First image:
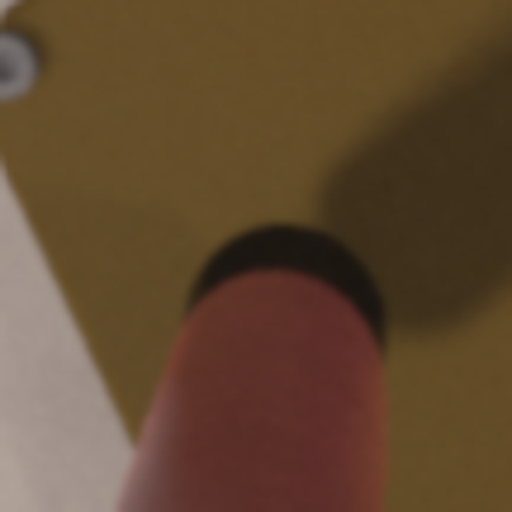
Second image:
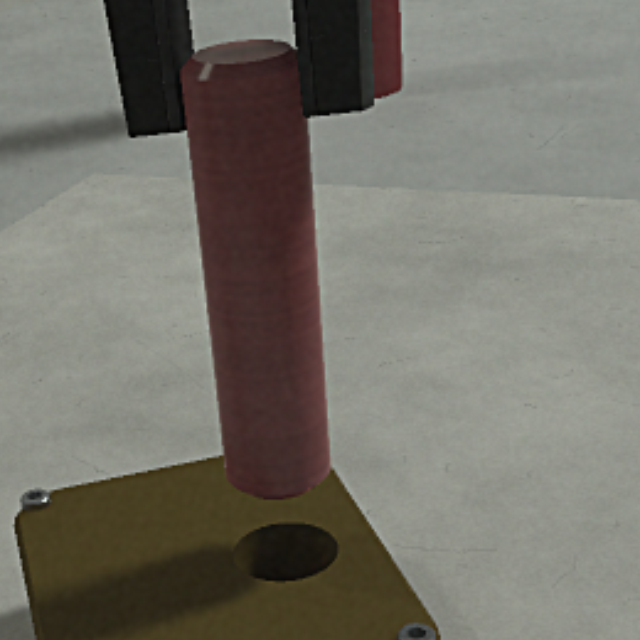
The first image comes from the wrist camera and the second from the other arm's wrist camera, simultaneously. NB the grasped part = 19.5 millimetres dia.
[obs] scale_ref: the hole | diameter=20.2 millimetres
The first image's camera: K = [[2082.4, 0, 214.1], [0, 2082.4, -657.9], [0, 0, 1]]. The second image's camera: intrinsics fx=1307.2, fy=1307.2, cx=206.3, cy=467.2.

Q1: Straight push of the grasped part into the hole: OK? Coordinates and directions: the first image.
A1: Yes. It's lined up and straight, so guide it straight in.
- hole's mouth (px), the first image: [285, 332]
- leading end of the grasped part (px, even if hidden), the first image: [277, 381]
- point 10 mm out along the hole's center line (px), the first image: [280, 360]
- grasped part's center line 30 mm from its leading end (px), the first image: [256, 495]
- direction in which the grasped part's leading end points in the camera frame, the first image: [0.08, 0.20, 0.98]
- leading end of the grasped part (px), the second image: [278, 477]
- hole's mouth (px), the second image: [285, 551]
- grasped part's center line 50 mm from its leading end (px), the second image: [255, 218]
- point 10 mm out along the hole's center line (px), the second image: [281, 506]
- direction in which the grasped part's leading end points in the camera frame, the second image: [0.10, 0.86, 0.50]
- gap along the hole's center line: 16.2 mm
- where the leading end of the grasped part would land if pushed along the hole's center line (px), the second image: [285, 550]
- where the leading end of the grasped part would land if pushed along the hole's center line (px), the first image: [285, 332]
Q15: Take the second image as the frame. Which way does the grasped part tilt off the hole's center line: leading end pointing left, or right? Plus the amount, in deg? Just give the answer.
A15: 0°
